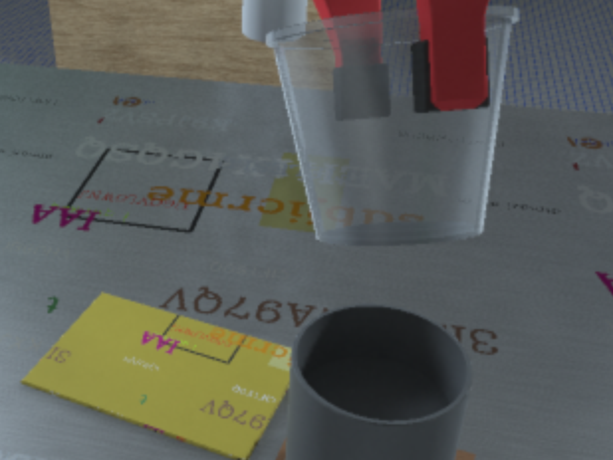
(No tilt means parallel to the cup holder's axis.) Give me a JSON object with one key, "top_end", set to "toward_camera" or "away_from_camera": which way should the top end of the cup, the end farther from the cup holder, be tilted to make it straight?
{"top_end": "toward_camera"}
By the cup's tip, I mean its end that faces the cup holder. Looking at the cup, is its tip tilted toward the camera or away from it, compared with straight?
toward
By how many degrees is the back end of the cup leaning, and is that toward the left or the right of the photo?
10°, toward the left.
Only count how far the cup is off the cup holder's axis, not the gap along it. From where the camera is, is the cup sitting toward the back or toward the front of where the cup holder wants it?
back
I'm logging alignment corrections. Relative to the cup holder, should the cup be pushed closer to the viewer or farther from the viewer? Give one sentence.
It should be pushed closer to the viewer.
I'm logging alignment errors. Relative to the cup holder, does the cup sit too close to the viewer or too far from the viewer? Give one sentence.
It sits too far from the viewer.
